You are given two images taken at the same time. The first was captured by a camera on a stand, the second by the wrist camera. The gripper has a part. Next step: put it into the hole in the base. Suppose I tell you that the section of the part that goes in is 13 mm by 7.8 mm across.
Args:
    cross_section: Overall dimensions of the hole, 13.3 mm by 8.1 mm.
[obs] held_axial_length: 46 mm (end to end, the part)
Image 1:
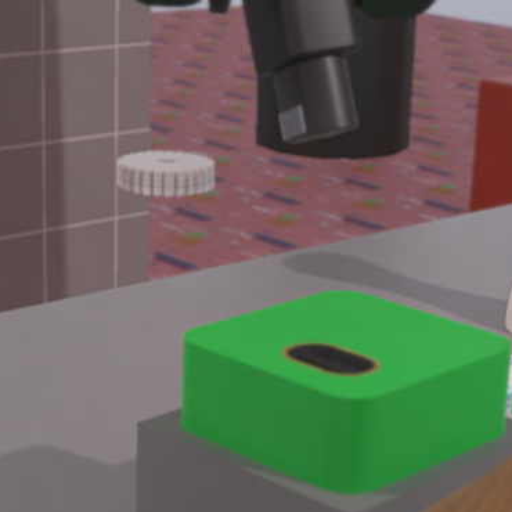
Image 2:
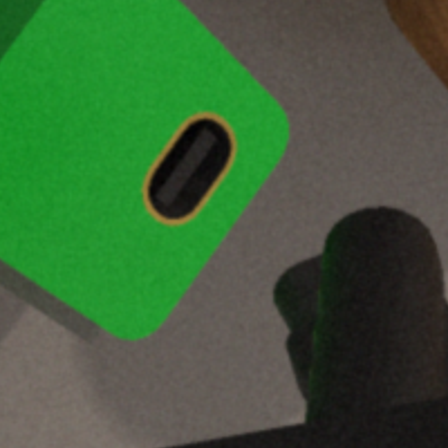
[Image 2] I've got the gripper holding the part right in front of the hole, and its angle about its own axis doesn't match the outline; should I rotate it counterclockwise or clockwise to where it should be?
Rotate it 26° counterclockwise.
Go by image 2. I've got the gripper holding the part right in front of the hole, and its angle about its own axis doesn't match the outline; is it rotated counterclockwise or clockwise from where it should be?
It's rotated 26° clockwise from where it should be.
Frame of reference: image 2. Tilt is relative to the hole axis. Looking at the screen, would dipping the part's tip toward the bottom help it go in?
Yes
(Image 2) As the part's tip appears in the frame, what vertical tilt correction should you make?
Tip tilted down
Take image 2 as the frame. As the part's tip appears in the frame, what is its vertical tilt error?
Tip tilted up
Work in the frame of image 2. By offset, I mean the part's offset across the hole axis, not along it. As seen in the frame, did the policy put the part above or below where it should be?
Below
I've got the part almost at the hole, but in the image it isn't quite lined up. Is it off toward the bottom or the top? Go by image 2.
bottom
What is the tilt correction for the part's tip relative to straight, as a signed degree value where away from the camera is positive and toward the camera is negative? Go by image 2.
-5°
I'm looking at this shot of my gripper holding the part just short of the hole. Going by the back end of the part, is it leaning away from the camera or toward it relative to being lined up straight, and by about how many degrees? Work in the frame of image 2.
Toward the camera, 5°
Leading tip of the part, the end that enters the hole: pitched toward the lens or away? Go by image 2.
Away
